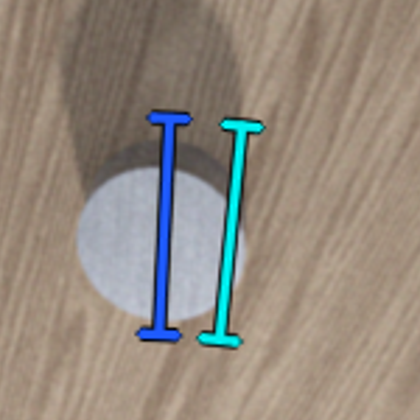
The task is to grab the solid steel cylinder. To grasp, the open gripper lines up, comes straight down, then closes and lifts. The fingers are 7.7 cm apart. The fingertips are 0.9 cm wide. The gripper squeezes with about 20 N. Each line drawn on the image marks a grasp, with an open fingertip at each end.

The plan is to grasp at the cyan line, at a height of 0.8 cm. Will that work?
No
